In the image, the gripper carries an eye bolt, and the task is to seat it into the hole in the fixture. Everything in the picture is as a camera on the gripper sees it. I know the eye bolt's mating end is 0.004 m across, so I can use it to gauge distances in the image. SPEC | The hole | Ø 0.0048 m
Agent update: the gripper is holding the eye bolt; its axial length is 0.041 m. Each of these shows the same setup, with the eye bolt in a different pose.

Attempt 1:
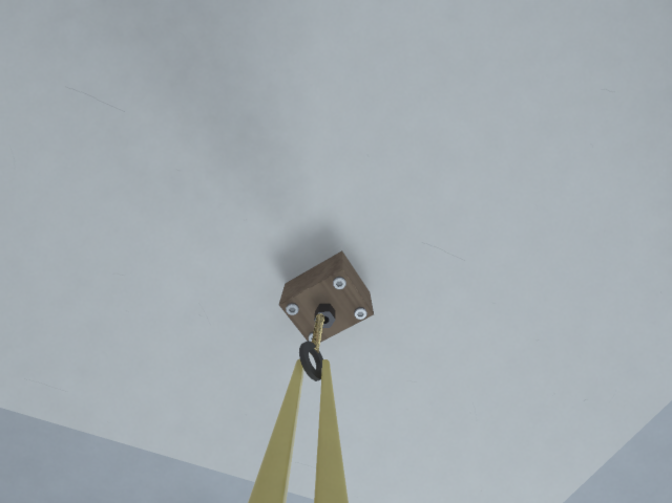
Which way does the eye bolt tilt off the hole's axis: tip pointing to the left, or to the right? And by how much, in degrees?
3 deg right
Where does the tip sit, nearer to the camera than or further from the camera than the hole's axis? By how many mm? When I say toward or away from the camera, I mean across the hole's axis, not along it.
5.8 mm nearer
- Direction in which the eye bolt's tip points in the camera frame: [0.06, -0.37, 0.93]
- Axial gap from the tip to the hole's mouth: 6.2 mm

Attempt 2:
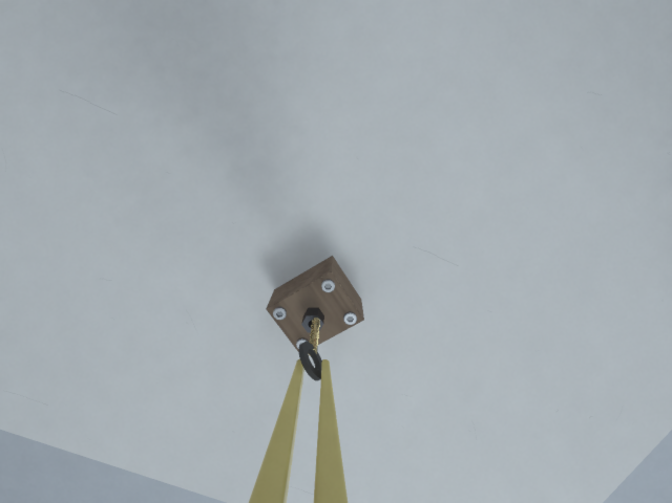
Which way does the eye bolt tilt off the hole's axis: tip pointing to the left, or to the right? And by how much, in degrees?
1 deg left
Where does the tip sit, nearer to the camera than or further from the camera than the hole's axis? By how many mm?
2.2 mm nearer
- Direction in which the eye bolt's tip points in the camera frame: [0.00, -0.31, 0.95]
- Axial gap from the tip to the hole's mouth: 0.2 mm

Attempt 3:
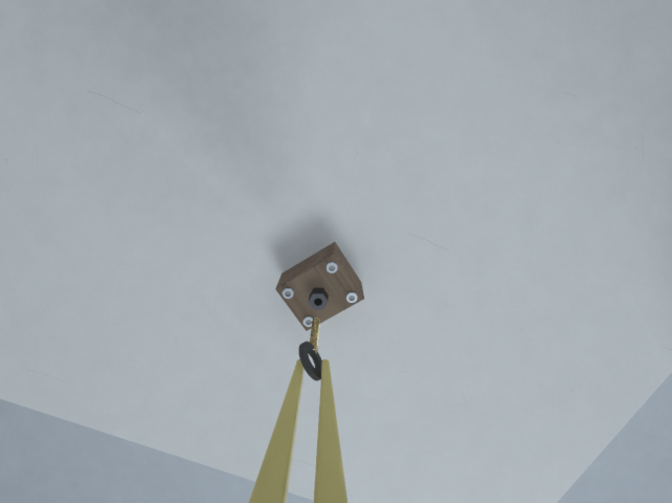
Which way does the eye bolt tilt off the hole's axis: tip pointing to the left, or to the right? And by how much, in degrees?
0 deg
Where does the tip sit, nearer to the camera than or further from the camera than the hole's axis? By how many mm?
0.0 mm
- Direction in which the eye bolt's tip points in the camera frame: [0.00, -0.31, 0.95]
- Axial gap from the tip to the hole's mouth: 21.3 mm

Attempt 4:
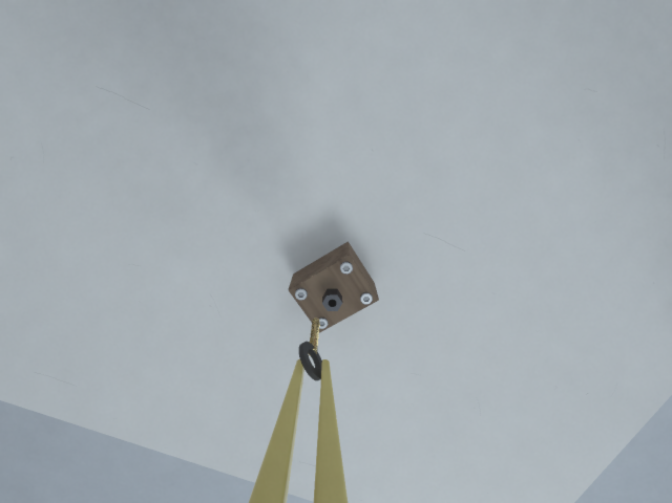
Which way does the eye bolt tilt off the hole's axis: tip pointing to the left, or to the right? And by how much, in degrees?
0 deg
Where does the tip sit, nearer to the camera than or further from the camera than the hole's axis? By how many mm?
2.1 mm further
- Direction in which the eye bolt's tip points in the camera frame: [0.00, -0.31, 0.95]
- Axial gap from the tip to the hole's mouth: 16.6 mm
